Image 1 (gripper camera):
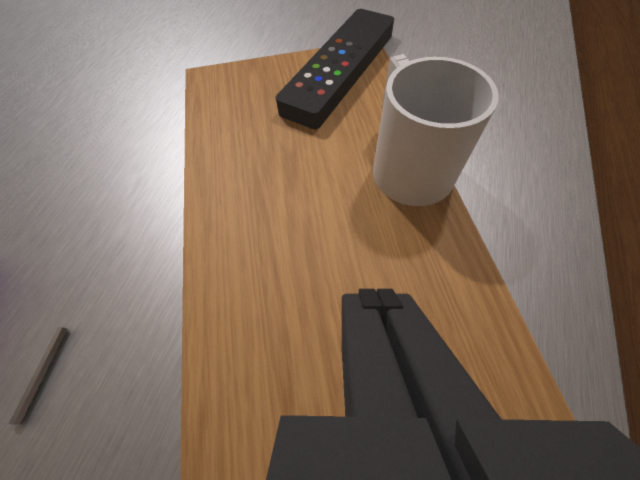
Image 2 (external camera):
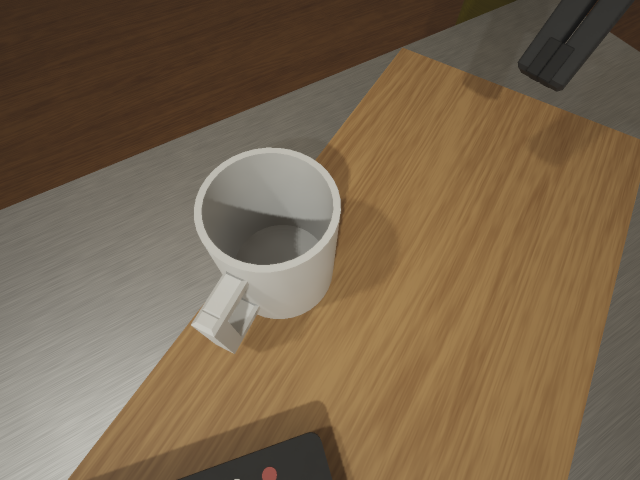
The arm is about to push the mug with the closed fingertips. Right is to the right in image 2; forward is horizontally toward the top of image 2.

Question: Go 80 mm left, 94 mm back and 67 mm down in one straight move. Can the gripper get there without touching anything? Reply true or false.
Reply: true
